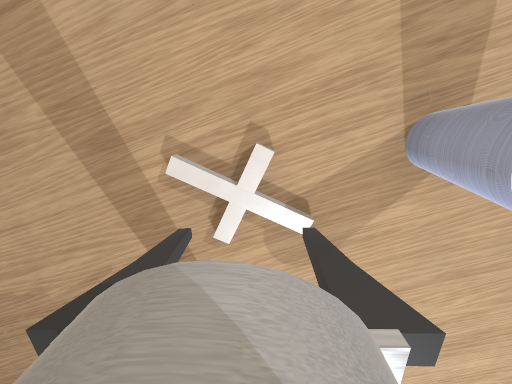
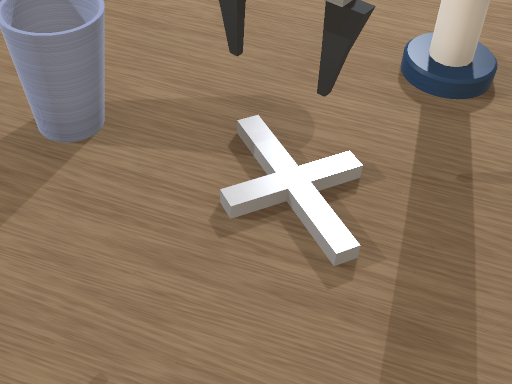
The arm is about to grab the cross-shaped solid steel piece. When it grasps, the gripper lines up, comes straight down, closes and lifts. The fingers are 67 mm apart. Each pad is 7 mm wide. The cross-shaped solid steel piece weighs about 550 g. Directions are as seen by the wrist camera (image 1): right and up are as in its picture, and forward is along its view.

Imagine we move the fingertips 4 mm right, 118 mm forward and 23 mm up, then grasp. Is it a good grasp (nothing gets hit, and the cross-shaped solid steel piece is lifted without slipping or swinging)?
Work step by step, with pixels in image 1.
Open fingertips: (226, 192) and (283, 192)
Their height above the table: -9 mm
Way in: a finger hits the cross-shaped solid steel piece at (223, 198).
Answer: No.

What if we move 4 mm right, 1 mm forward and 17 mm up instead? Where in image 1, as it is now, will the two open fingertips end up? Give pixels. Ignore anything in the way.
(199, 203) and (309, 202)

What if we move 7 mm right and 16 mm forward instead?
(209, 227) and (307, 227)

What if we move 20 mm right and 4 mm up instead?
(224, 225) and (335, 224)

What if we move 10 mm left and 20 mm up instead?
(175, 199) and (285, 198)

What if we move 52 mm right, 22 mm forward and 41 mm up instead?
(274, 169) and (370, 167)

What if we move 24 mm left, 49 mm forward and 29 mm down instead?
(180, 255) and (260, 255)

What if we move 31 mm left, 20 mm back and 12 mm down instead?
(120, 262) and (250, 261)

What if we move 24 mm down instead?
(191, 272) and (302, 272)
